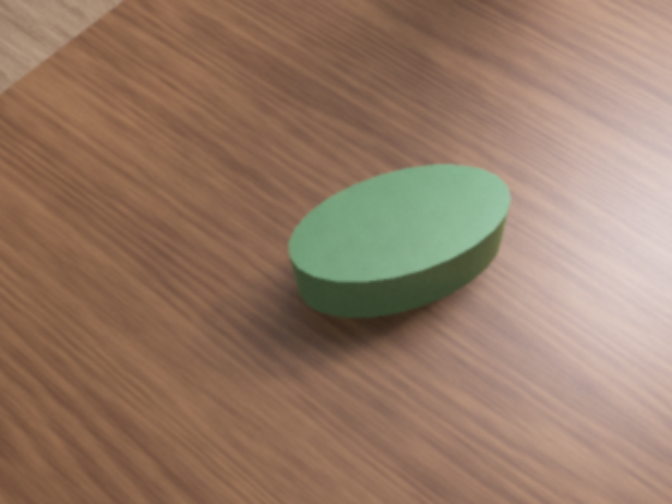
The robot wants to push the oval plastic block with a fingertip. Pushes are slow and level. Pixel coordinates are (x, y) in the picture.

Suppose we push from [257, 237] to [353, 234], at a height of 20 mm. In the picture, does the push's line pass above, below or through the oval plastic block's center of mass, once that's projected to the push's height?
Through it

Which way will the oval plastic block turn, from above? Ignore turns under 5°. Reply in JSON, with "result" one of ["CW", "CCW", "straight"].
{"result": "straight"}
